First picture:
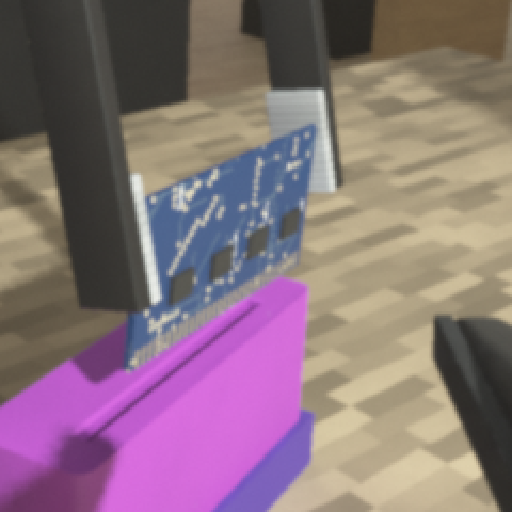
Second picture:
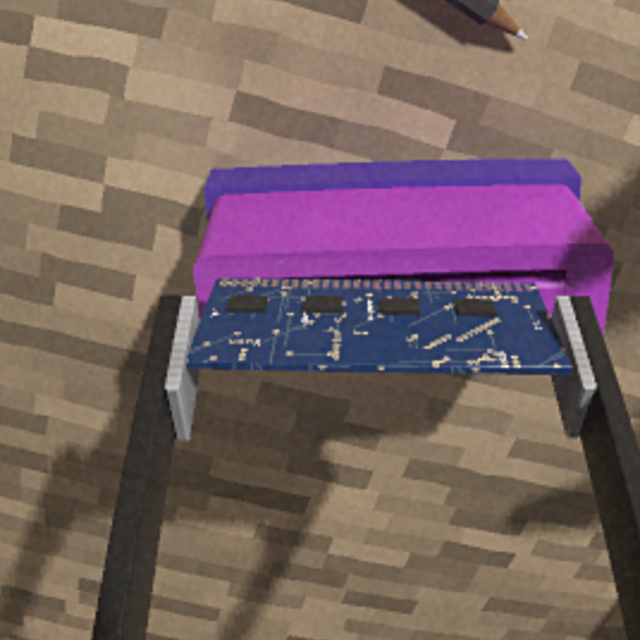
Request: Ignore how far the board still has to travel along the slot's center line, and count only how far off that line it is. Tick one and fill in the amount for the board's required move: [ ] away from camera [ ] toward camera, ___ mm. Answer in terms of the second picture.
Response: Away from camera, 5 mm
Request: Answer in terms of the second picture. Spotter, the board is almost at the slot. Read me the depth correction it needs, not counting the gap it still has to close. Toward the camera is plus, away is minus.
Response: -5 mm
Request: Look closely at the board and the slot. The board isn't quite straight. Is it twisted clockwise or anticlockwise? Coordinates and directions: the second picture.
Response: clockwise
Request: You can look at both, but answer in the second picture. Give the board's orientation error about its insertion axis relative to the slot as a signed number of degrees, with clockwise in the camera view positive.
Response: 2°
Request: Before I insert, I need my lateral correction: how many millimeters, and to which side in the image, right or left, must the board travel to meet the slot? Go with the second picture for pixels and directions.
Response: 8 mm, right
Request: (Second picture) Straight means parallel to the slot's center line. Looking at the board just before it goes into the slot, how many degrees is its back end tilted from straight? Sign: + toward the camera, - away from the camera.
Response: +3°
